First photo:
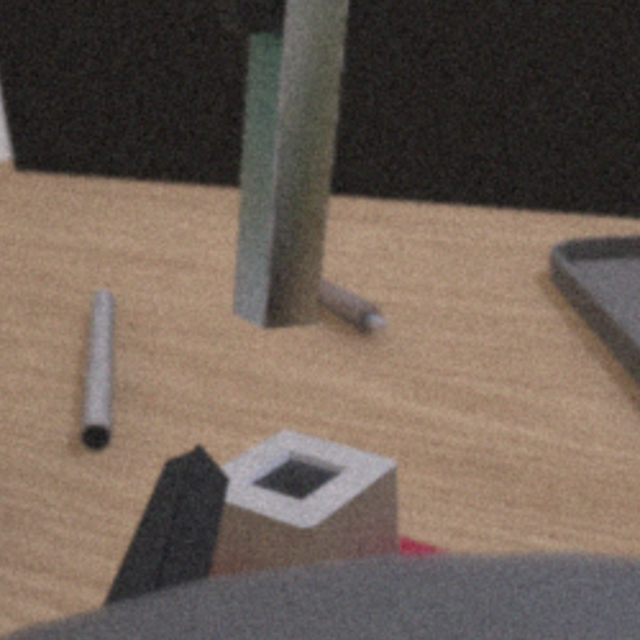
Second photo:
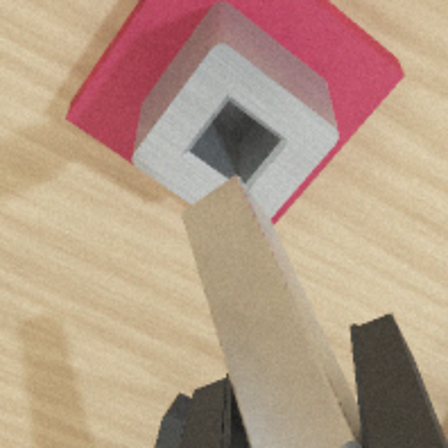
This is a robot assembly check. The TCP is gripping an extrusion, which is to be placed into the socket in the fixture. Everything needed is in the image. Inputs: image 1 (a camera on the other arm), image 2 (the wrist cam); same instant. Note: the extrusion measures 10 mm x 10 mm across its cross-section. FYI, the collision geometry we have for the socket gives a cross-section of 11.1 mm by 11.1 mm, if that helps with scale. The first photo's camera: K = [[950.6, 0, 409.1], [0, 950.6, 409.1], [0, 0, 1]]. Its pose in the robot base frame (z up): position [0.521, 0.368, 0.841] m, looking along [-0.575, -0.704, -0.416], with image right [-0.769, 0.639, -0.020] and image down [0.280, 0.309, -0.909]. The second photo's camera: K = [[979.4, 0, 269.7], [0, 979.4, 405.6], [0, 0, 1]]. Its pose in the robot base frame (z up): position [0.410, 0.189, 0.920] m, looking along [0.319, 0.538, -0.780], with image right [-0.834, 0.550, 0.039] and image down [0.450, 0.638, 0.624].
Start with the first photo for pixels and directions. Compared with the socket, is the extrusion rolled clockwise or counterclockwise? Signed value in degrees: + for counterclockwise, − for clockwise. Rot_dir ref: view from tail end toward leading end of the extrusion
-19
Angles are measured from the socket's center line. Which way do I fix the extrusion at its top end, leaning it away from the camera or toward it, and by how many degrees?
Toward the camera, 3°
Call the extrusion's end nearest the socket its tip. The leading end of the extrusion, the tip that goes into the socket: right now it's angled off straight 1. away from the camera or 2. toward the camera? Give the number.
2
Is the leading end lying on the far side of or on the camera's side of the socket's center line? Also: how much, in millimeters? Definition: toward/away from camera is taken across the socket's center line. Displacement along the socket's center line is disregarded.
Far side, 1.2 mm
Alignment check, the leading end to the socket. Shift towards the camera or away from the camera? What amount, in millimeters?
Towards, 1.2 mm
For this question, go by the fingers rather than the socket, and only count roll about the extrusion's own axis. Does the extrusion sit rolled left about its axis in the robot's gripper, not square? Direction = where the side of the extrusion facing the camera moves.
No
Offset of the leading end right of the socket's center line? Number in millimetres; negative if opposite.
-1.3
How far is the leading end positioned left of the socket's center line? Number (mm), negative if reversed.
1.3
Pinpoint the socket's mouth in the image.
[295, 474]
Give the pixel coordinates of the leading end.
[274, 318]
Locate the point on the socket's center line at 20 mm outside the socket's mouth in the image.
[286, 363]
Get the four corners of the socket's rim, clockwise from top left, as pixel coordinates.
[248, 480], [290, 453], [341, 468], [300, 496]
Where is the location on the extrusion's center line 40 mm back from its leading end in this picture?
[296, 47]
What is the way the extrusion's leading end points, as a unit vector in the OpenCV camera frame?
[-0.13, 0.93, 0.34]
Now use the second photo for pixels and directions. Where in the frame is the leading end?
[227, 220]
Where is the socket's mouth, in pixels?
[235, 148]
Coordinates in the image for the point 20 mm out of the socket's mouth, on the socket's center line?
[236, 203]
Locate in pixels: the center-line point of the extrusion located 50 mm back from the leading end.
[303, 418]
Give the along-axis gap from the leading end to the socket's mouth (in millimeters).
27.3 mm
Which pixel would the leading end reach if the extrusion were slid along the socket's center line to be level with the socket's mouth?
[226, 141]
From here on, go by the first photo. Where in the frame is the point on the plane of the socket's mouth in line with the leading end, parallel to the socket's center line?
[287, 471]
